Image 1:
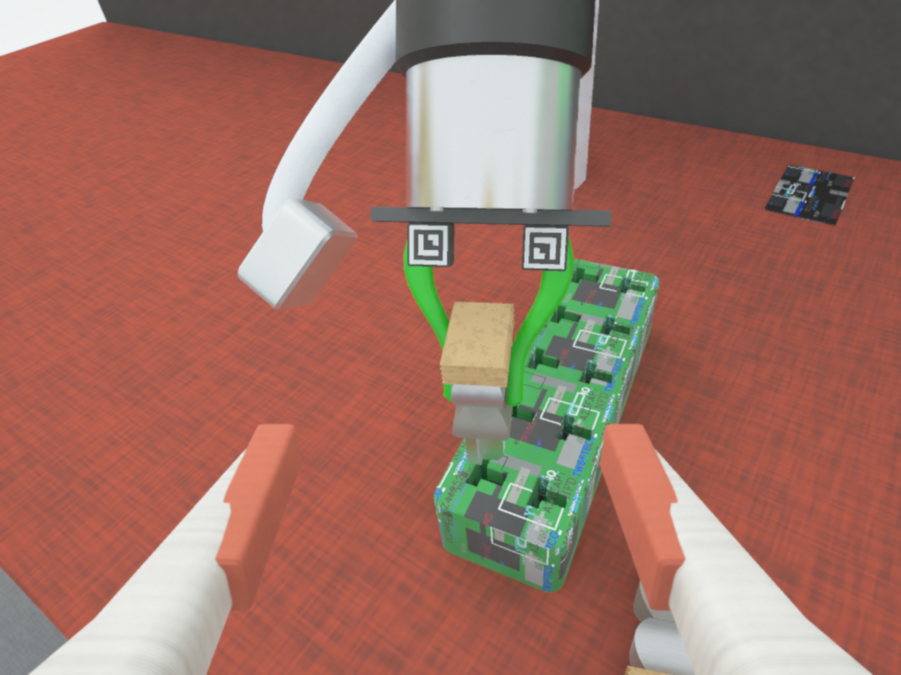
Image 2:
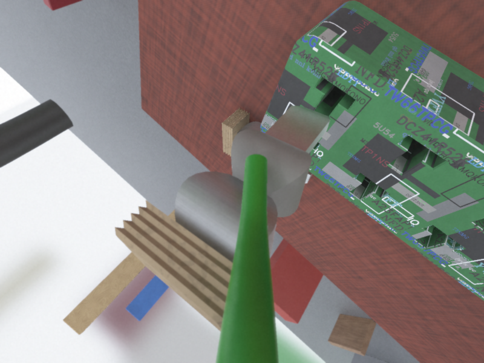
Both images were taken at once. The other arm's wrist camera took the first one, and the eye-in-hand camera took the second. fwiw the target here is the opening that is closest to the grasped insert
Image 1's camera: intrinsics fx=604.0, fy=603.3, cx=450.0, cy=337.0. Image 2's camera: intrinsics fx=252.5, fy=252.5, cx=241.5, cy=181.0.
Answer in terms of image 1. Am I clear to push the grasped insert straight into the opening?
No. Roll the grasped insert 17° clockwise, as seen from its tail end. Then slide it straight in.
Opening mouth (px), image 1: (488, 474)
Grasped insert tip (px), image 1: (487, 455)
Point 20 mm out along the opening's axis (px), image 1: (487, 449)
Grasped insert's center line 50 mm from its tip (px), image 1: (482, 382)
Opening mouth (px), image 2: (328, 103)
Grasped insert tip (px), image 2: (312, 122)
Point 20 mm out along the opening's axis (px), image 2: (306, 129)
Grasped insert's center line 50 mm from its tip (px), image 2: (239, 208)
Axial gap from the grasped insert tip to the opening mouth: 14.9 mm
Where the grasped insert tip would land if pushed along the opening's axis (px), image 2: (328, 103)
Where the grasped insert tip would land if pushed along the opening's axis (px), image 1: (488, 474)
